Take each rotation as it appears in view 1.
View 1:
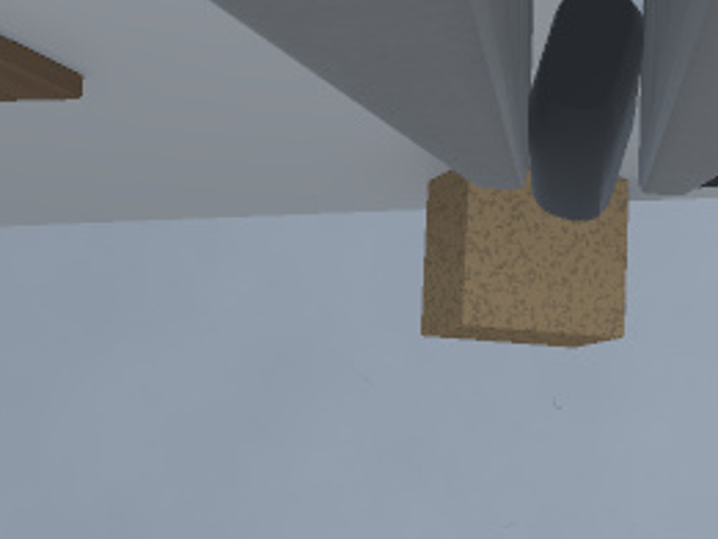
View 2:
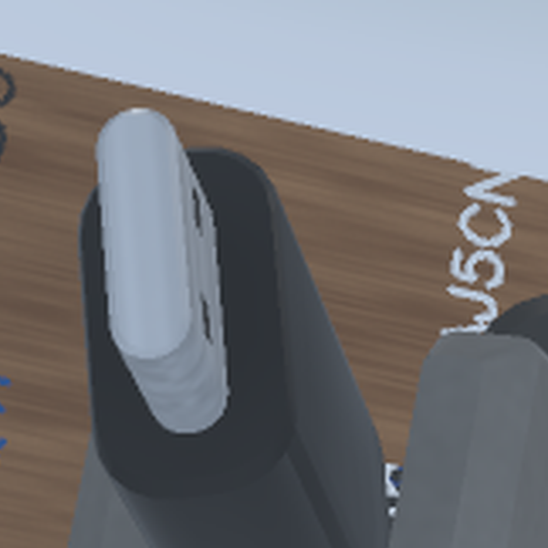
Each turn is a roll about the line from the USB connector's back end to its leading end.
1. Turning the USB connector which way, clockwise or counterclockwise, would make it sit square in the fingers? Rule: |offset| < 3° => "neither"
counterclockwise
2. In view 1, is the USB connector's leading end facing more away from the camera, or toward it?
away
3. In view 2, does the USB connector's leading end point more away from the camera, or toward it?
toward
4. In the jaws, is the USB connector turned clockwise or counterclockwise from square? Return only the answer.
clockwise
